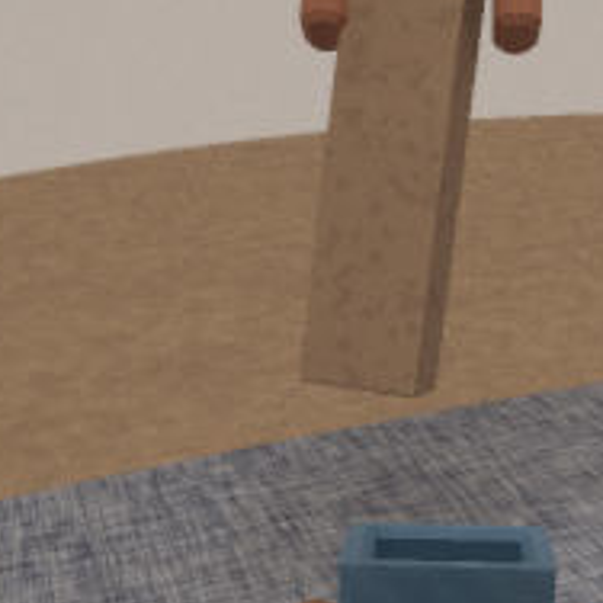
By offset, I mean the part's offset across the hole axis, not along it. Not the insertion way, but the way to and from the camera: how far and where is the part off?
27.2 mm too far from the camera

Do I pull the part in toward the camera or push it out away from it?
Pull it in toward the camera, 27.2 mm.

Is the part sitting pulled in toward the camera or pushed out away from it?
Pushed out away from the camera, 27.2 mm.

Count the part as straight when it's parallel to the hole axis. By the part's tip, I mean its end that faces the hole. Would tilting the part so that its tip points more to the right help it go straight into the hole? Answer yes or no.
yes

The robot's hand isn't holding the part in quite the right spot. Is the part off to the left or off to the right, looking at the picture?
It's off to the left.

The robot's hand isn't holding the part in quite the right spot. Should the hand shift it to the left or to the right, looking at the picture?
It should shift it to the right.

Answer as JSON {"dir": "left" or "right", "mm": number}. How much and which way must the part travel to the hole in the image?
{"dir": "right", "mm": 11.8}
